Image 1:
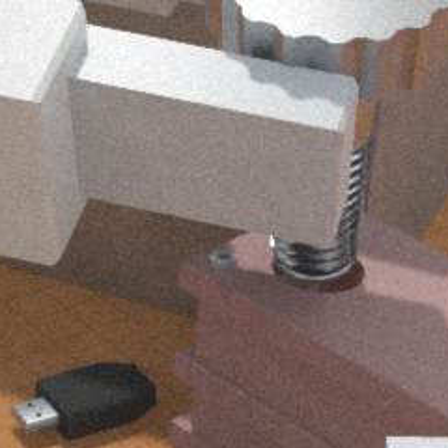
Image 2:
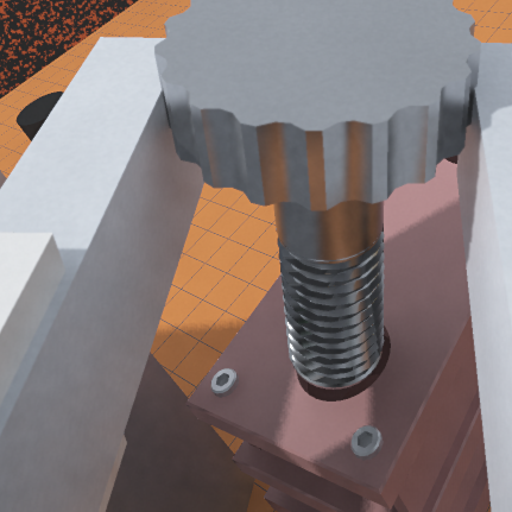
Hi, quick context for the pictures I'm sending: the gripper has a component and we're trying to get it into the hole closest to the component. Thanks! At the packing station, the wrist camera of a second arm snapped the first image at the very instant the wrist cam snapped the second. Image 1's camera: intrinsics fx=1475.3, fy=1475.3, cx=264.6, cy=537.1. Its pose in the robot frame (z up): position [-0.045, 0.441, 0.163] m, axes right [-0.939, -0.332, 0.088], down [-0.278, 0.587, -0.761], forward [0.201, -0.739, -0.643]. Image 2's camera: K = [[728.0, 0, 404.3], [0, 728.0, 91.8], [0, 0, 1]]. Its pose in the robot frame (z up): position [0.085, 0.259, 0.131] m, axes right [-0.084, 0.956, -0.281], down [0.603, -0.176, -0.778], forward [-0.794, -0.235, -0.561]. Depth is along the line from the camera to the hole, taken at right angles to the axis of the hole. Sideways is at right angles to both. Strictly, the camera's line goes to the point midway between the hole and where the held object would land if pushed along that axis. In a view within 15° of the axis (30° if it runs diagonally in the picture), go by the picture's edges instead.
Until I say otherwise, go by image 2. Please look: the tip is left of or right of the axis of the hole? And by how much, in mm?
Left, 0.5 mm

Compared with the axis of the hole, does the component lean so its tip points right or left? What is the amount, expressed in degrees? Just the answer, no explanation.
Left, 16°

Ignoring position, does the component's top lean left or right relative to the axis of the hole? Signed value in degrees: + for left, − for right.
-16

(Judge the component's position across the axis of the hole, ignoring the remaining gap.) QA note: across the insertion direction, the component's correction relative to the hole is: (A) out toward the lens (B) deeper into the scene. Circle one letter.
B

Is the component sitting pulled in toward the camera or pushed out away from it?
Pulled in toward the camera, 1.0 mm.

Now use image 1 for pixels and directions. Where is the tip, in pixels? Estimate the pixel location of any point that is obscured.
[314, 251]

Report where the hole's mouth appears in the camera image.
[318, 268]

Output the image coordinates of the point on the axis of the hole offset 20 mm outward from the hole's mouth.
[331, 166]

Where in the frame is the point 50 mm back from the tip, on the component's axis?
[332, 19]

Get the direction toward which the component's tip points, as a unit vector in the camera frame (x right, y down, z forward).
[-0.03, 0.54, 0.84]

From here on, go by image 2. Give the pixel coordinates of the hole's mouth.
[343, 354]

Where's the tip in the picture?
[336, 349]

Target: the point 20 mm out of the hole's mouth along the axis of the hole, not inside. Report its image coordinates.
[301, 281]

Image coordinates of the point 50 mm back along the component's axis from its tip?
[324, 108]

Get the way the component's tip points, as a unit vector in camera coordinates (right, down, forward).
[-0.02, 0.82, 0.57]

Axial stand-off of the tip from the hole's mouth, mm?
3.3 mm

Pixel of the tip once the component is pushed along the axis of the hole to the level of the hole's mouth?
[342, 360]

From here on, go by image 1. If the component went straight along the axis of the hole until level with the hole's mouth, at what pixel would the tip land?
[312, 267]

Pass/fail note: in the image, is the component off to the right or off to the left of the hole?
Off to the left

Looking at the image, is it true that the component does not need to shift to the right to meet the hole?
No
